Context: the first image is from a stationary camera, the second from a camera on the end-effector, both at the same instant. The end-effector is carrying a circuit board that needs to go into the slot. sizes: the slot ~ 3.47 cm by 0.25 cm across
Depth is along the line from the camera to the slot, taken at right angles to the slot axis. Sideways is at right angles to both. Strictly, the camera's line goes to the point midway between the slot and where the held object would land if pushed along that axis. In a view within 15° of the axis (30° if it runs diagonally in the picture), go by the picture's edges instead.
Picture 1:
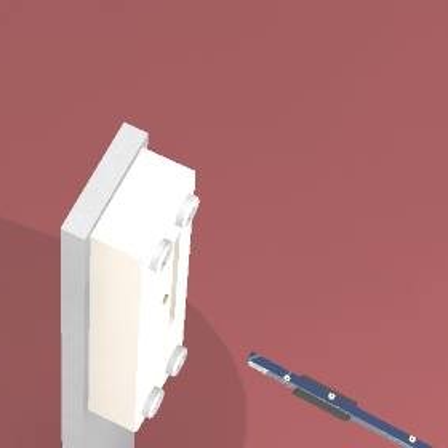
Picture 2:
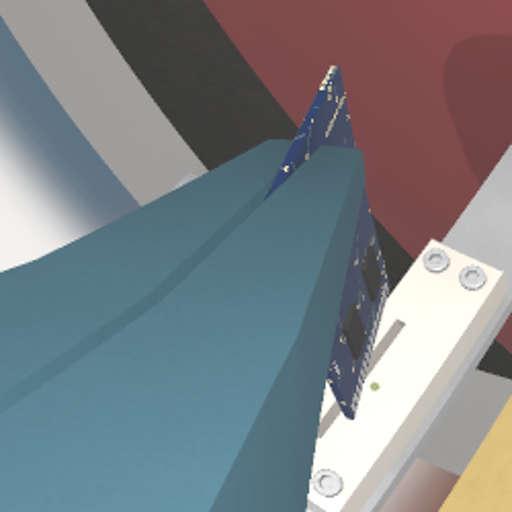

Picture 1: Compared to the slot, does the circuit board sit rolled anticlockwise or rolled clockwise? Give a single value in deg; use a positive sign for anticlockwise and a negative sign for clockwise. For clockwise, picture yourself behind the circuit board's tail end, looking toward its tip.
23
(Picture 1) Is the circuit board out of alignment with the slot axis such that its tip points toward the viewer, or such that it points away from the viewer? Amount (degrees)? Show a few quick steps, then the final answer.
If it were straight, the circuit board would be seen about 82° from end-on
It's seen about 90° from end-on
Its tail end leans 90 - 82 = 8° away from the viewer, so its tip points toward the viewer
Answer: Toward, 8 deg
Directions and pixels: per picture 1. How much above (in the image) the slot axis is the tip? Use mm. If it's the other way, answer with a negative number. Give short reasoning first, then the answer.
Tip at (249, 357), slot at (174, 281)
Gap along the axis ≈ 18.3 mm
Pushed straight in, it lands at (158, 315)
Its miss has a component of 37.6 px toward the bottom of the picture
Scale that way ≈ 5.47 px/mm
Offset = 37.6 / 5.47 = 6.9 mm
Answer: -6.9
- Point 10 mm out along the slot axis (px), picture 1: (223, 304)
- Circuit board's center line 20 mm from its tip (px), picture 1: (347, 410)
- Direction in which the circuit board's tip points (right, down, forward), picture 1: [-0.88, -0.46, 0.12]
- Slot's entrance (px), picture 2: (359, 377)
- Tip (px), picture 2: (369, 349)
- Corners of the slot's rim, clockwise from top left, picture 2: (396, 318), (406, 323), (320, 439), (311, 432)
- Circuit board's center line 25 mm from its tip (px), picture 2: (344, 279)
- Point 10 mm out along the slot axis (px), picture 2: (347, 361)
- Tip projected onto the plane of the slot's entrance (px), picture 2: (390, 380)
